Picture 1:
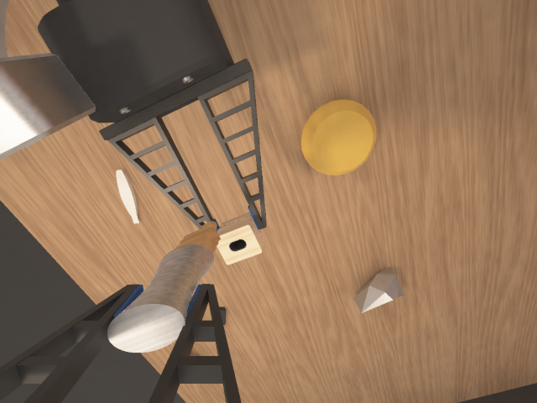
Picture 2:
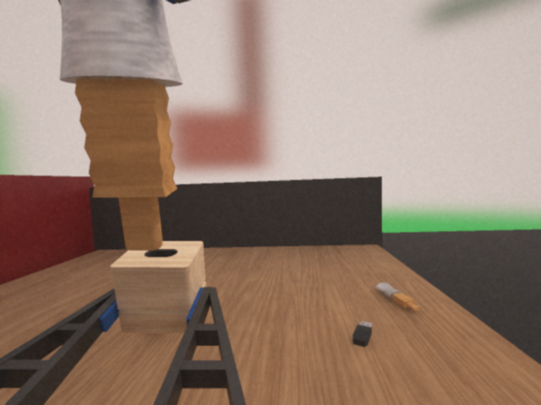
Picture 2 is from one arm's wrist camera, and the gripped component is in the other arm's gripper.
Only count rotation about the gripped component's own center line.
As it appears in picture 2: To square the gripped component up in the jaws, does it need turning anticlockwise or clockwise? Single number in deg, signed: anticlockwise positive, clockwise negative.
-24.6

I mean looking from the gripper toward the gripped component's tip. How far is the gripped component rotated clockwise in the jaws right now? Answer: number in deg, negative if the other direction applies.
-24.6

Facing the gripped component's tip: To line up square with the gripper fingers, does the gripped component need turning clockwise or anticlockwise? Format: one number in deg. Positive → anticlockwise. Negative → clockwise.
24.6
